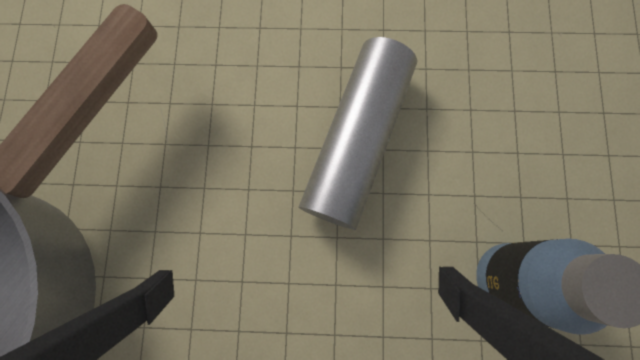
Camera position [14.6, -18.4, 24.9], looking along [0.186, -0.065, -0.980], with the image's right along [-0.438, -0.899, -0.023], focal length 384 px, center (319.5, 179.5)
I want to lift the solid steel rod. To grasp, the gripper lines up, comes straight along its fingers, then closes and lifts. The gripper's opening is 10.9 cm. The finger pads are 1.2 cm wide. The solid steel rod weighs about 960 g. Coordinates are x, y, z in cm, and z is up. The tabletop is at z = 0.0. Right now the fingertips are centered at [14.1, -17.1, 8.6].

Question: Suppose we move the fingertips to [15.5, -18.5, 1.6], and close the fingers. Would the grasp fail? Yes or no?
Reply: Yes
